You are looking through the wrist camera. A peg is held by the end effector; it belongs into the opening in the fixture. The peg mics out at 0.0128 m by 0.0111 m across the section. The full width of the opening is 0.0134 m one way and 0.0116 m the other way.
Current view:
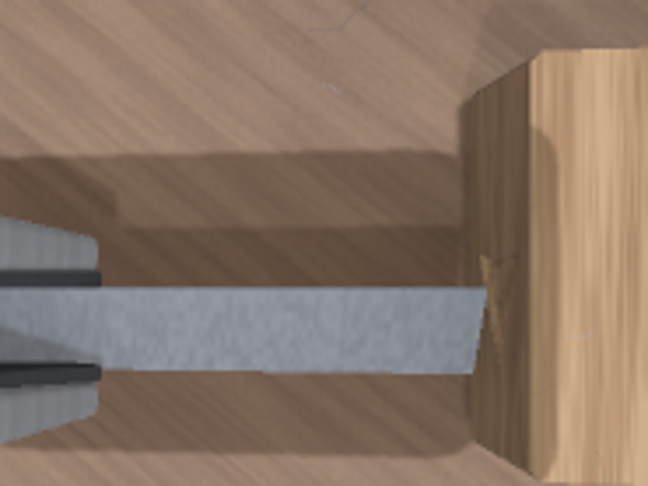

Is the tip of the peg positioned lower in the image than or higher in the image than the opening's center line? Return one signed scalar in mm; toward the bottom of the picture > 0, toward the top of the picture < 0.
3
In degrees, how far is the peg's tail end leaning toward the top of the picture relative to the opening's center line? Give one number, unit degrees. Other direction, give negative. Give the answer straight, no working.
0.0
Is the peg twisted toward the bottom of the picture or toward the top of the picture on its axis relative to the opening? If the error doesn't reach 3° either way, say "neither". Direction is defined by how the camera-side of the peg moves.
neither
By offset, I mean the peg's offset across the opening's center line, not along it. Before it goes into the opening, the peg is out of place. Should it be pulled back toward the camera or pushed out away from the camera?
Pulled back
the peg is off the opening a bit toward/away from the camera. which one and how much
away, 4 mm
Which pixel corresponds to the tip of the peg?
(472, 316)
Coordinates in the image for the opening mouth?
(498, 290)
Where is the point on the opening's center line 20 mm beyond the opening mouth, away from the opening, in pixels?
(331, 289)
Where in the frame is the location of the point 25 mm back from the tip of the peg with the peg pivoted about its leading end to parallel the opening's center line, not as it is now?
(272, 315)
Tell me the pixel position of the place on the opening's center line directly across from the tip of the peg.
(481, 290)
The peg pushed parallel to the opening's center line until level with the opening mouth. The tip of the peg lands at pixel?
(489, 316)
